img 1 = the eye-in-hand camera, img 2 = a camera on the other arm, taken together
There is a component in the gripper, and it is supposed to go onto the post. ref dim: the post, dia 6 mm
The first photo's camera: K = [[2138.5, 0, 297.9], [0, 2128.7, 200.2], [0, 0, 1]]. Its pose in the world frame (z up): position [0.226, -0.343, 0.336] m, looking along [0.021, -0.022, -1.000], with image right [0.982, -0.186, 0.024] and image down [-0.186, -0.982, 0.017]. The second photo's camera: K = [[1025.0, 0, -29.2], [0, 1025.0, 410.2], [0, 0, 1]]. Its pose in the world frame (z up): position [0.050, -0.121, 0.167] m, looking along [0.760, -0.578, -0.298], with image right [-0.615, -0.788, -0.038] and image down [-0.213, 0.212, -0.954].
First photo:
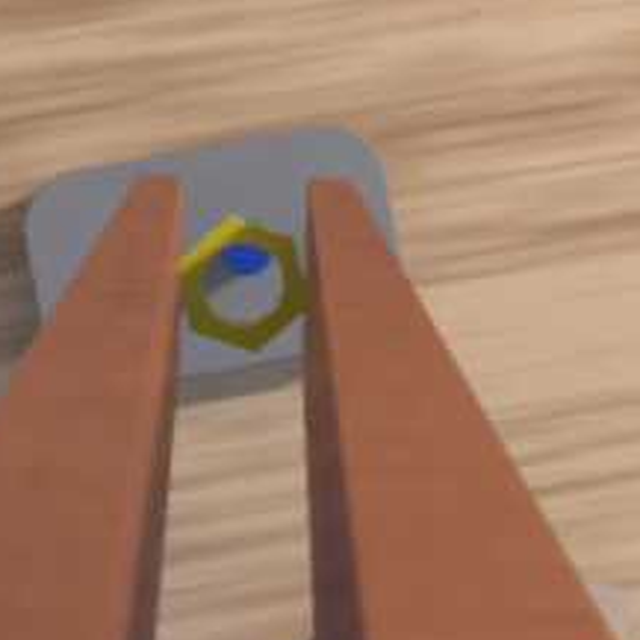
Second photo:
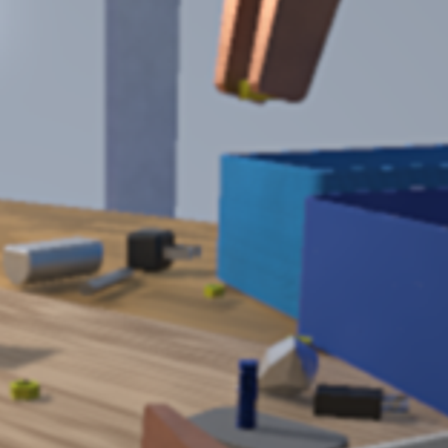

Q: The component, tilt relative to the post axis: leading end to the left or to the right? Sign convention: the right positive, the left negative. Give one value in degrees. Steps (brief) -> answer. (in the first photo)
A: Leading end at (242, 281)
10 mm back along its center line: (242, 288)
If it were straight, that would be at (242, 288)
The difference has a component of 0.0 px to the right
At about 12.98 px/mm, that's 0.0 / 12.98 = 0.0 mm
Its tail end leans asin(0.0 / 10) = 0° that way
So: 0
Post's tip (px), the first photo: (247, 250)
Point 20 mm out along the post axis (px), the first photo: (247, 258)
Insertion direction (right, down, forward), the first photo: [-0.02, -0.02, 1.00]
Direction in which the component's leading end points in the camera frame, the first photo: [-0.02, -0.02, 1.00]
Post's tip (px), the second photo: (249, 361)
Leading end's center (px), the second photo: (260, 100)
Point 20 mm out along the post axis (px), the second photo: (252, 290)
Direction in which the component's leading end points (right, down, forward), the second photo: [0.04, 0.95, 0.30]
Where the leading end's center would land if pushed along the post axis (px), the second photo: (249, 361)
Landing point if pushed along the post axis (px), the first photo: (243, 247)
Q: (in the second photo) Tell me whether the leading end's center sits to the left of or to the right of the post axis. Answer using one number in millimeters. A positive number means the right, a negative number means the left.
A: 0.0
